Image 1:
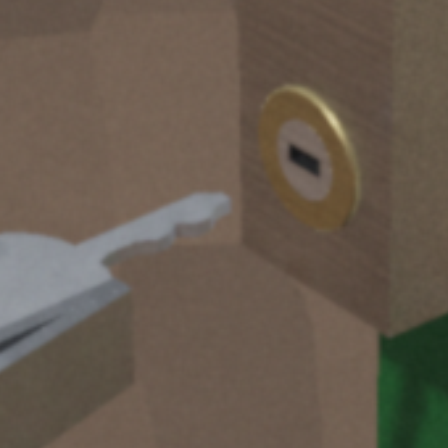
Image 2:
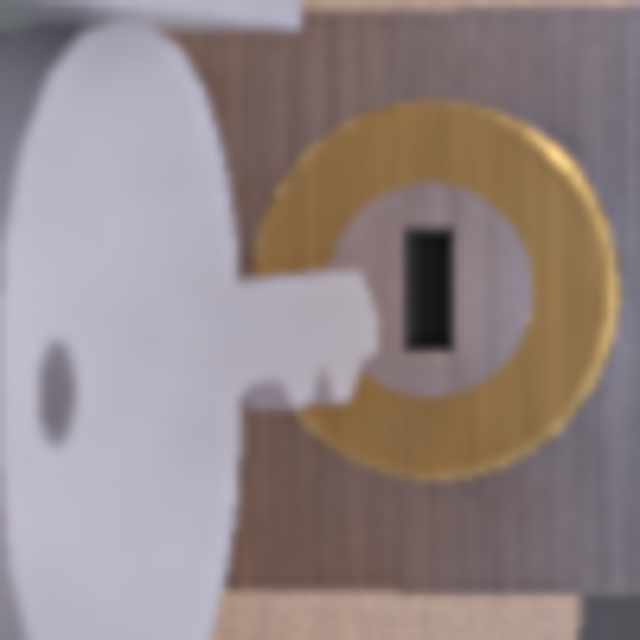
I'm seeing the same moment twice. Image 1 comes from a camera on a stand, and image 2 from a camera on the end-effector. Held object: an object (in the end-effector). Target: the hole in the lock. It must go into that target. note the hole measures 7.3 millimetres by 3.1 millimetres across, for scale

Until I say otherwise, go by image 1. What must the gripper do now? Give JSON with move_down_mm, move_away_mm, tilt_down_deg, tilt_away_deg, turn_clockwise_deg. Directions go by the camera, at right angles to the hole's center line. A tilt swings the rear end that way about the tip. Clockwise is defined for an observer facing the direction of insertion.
{"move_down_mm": -1.4, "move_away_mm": 1.9, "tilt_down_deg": -2, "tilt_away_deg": 2, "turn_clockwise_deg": -1}
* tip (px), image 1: (225, 202)
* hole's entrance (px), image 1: (304, 160)
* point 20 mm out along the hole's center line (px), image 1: (196, 203)
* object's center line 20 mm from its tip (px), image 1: (117, 250)
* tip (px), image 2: (355, 332)
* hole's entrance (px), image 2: (429, 289)
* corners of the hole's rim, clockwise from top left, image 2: (403, 227), (454, 227), (455, 351), (404, 351)
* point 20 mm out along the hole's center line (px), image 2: (338, 287)
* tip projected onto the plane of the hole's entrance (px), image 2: (429, 329)
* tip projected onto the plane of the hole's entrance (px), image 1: (314, 166)
